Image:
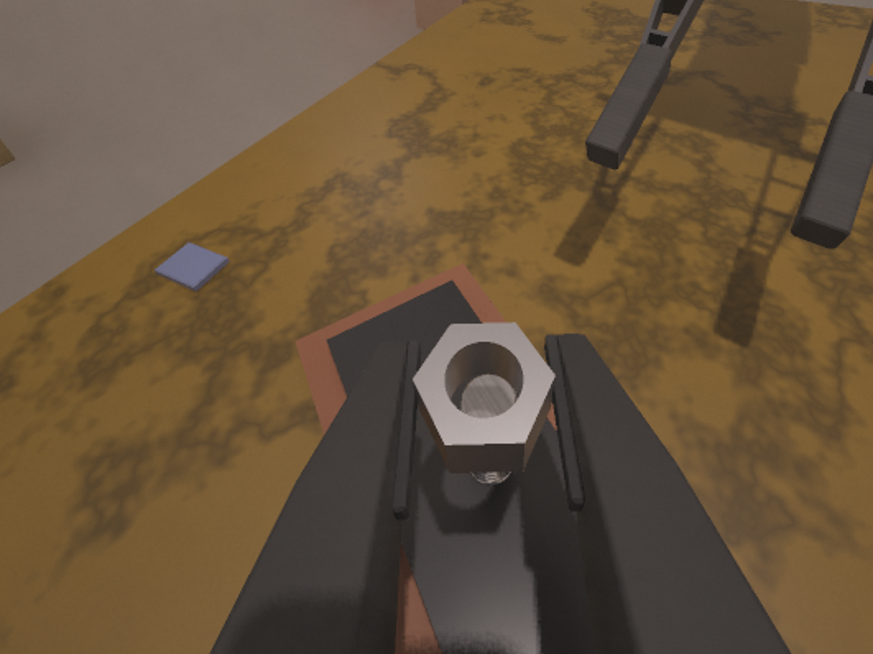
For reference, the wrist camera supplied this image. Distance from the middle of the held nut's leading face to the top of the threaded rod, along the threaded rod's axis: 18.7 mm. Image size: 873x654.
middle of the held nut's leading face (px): (485, 408)
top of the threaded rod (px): (488, 399)
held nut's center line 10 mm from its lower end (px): (483, 378)
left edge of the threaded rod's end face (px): (461, 400)
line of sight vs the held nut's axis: 25°
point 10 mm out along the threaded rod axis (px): (488, 374)
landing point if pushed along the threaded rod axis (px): (487, 455)
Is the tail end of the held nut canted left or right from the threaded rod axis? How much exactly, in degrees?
0°
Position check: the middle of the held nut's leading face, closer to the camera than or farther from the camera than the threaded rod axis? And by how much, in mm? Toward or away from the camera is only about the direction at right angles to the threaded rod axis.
10.8 mm closer
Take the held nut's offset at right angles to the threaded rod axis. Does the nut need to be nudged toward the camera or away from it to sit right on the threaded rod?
Away from it
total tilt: 0°
